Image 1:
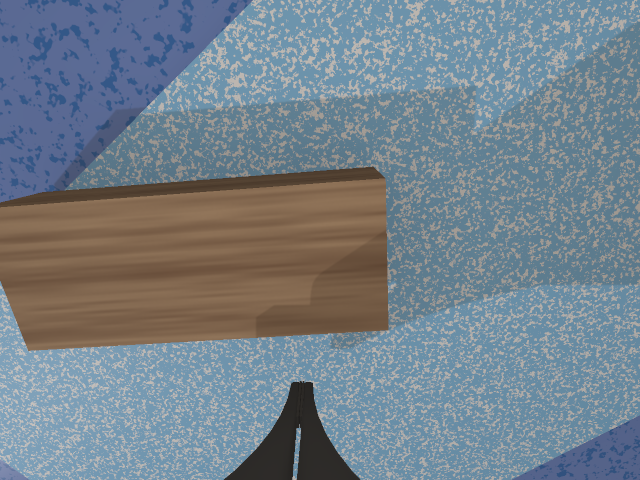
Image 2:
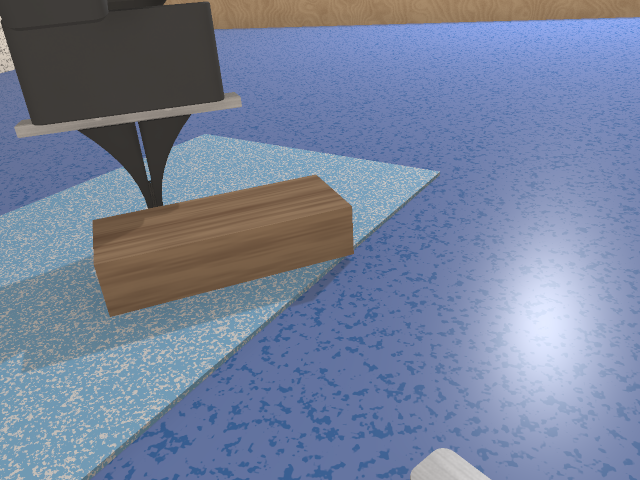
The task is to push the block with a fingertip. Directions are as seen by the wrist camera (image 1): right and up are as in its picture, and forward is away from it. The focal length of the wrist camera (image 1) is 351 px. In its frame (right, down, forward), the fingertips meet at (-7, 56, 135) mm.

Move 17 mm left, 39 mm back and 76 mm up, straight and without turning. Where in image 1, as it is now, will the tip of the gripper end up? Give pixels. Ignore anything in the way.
(234, 166)

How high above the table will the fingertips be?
26 mm

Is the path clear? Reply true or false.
false
